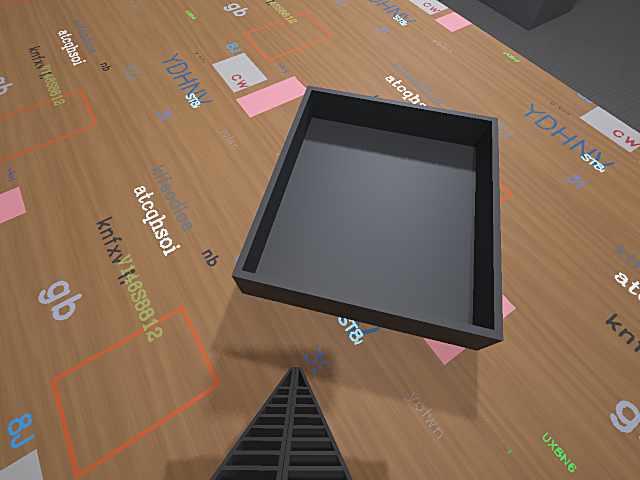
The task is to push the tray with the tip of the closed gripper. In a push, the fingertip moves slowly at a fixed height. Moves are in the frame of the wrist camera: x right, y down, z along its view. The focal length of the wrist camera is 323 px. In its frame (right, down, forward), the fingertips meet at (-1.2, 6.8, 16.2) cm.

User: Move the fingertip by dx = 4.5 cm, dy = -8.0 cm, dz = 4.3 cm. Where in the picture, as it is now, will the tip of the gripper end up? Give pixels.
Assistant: (372, 221)

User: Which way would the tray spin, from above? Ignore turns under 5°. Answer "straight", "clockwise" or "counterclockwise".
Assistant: straight
